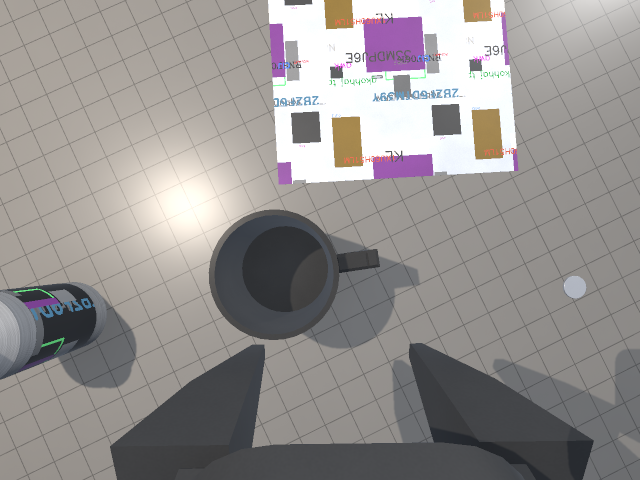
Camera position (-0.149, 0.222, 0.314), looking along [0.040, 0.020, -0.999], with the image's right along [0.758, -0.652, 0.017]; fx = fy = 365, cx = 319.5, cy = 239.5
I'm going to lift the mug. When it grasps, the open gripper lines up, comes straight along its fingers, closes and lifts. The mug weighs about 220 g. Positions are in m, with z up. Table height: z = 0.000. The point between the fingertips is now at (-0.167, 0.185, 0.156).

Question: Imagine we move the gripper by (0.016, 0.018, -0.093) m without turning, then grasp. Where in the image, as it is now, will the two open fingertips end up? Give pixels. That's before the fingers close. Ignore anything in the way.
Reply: (283, 279) and (373, 278)

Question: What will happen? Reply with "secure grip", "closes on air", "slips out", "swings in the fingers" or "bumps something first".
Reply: secure grip
